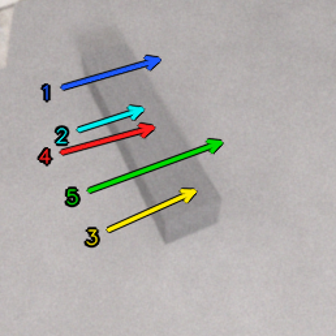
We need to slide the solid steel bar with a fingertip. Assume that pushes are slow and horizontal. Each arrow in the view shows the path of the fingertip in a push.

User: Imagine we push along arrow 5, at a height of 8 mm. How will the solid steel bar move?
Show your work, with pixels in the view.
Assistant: The push goes from (89, 190) to (220, 142).
In the view, it goes mostly right.
The center of mass is at (143, 131). Projected to the push's height, it's at (143, 137).
The push's line passes below the center of mass.
Pushing right, below the center of mass, turns it counterclockwise.
Answer: It slides, and turns counterclockwise by about 45° (seen from above).
